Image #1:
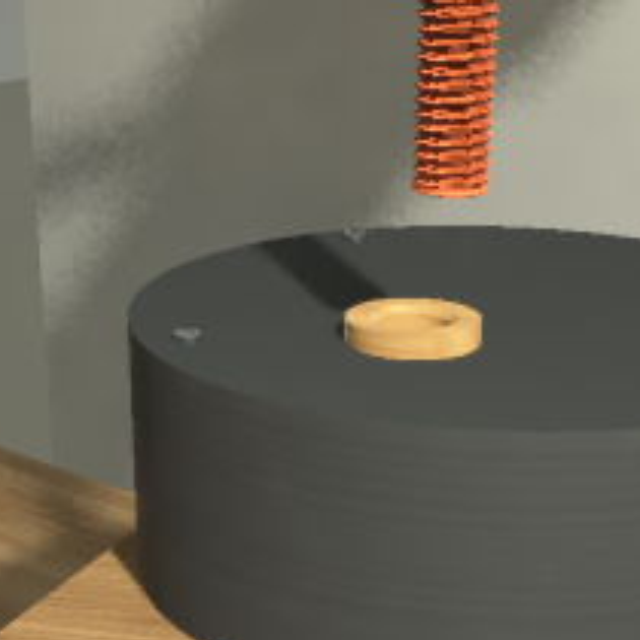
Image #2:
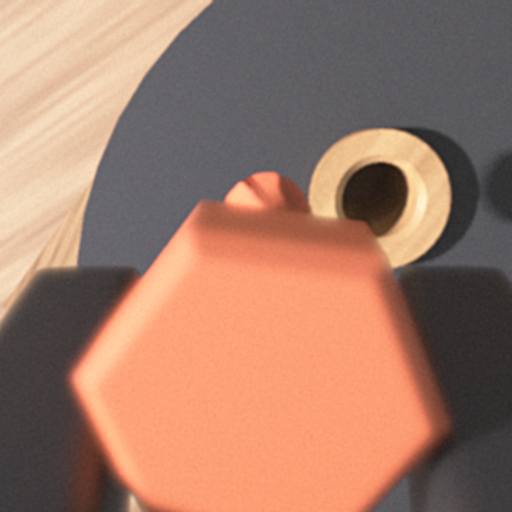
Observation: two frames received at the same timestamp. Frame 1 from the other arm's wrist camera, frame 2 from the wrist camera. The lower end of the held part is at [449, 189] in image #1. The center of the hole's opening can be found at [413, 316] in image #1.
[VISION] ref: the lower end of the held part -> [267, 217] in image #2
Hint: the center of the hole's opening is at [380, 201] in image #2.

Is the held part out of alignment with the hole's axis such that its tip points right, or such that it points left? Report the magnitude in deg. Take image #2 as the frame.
0 degrees

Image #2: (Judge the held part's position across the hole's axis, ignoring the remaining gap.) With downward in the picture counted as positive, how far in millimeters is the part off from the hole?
-1.2 mm

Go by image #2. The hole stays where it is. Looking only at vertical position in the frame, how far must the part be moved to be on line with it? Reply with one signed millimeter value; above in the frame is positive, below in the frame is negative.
-1.2 mm

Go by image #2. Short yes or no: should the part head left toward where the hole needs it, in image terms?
No

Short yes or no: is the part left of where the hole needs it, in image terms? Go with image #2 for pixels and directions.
Yes
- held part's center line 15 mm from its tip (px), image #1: [454, 82]
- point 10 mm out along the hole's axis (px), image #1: [415, 254]
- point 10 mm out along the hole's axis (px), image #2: [388, 210]
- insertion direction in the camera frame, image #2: [0.00, -0.30, 0.96]
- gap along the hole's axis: 0.0237 m
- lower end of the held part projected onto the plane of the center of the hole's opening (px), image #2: [267, 193]
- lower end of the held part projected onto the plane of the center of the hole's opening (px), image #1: [442, 348]
